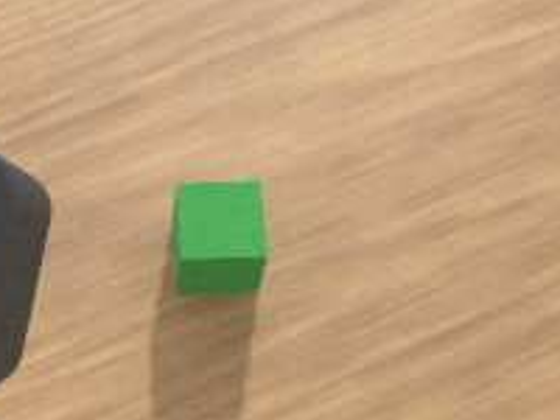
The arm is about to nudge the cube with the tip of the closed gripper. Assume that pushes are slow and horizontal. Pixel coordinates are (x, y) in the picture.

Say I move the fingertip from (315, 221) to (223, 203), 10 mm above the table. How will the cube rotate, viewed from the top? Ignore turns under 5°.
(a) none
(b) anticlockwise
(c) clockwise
b
